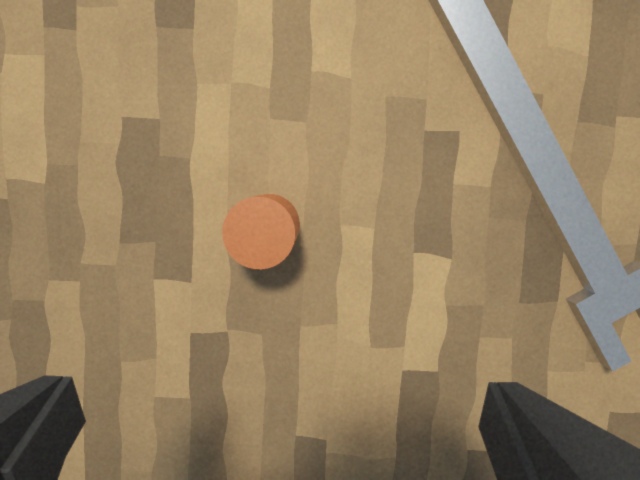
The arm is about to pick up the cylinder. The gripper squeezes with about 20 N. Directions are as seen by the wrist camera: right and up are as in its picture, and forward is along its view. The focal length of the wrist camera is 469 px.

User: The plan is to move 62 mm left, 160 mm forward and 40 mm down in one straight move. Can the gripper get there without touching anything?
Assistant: Yes.

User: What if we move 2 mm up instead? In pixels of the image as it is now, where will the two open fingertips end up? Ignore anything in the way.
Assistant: (80, 389) and (482, 395)

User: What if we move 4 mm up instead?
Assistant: (80, 382) and (482, 387)
